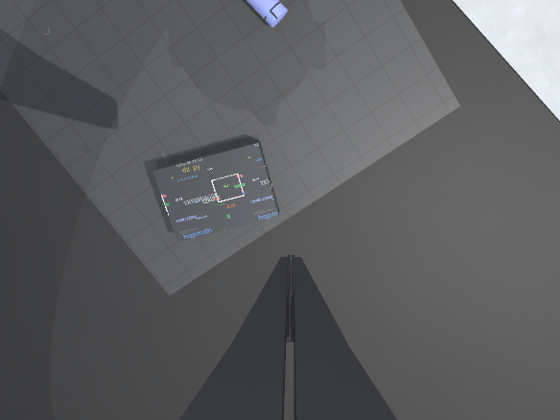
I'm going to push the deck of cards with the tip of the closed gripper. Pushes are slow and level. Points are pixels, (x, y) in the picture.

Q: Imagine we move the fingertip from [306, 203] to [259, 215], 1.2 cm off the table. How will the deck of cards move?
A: It slides, and turns clockwise by about 15° (seen from above).
